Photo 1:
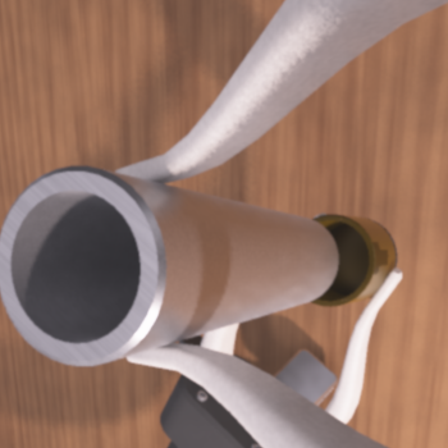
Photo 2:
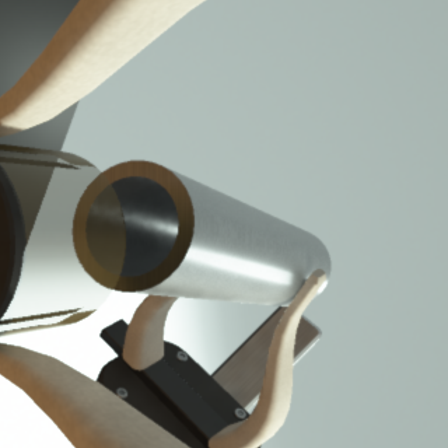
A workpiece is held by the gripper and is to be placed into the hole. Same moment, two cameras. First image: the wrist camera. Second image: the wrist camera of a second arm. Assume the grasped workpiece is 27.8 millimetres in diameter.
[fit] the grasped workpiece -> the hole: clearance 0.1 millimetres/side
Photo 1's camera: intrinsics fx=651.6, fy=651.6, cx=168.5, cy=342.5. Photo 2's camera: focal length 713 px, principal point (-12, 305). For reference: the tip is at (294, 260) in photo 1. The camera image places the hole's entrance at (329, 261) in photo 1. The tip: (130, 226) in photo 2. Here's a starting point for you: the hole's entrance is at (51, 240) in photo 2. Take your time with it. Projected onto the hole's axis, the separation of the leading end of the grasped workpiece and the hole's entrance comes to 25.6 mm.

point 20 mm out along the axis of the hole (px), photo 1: (307, 262)
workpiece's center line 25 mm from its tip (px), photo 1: (273, 261)
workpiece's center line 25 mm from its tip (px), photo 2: (176, 238)
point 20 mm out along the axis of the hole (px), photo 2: (111, 238)
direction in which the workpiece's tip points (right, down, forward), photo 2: [-0.60, -0.02, -0.80]
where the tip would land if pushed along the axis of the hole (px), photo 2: (55, 227)
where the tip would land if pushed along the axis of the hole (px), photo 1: (322, 259)

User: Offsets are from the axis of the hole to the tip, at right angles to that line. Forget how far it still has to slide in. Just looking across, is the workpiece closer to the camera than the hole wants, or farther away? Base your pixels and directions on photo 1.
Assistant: farther away

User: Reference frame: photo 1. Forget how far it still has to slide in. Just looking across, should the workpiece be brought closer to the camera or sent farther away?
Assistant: closer

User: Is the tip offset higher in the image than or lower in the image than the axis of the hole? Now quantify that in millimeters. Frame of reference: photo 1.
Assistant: 1 mm higher

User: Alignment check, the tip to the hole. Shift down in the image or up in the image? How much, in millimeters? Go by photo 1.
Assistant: 1 mm down

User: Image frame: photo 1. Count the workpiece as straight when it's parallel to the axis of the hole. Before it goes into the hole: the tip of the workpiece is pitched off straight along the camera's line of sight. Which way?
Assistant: Away from the lens

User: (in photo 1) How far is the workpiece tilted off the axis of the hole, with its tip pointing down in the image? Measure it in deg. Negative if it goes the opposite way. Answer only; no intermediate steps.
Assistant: 0.3

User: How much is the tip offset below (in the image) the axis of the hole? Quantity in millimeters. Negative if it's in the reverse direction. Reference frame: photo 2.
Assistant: -2

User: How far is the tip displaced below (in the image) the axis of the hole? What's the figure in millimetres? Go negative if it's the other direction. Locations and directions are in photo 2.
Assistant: -2

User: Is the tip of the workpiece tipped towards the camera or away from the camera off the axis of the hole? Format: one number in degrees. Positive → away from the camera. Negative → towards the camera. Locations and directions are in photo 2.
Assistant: -5.8

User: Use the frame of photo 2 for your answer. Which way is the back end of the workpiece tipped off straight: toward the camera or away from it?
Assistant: The back end is tipped away from the camera.
